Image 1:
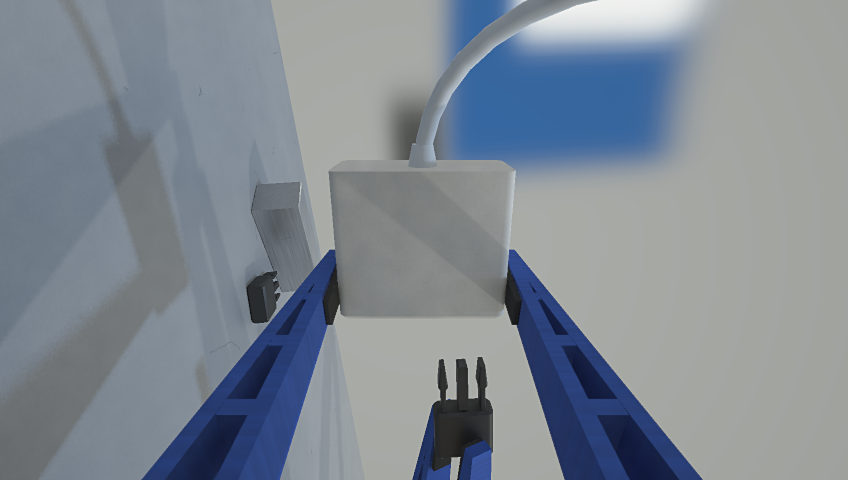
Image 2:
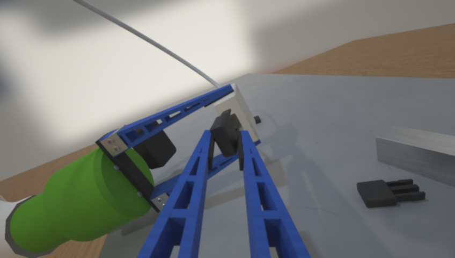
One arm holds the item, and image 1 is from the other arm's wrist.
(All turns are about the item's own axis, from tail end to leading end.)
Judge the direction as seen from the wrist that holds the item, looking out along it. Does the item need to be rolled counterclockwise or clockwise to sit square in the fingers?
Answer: clockwise
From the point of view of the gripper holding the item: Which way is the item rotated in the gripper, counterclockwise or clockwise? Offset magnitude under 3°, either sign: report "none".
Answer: counterclockwise
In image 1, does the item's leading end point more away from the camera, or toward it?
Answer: toward
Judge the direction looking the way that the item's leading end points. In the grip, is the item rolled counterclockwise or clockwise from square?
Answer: counterclockwise
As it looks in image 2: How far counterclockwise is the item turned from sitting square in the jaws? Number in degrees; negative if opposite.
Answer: 27
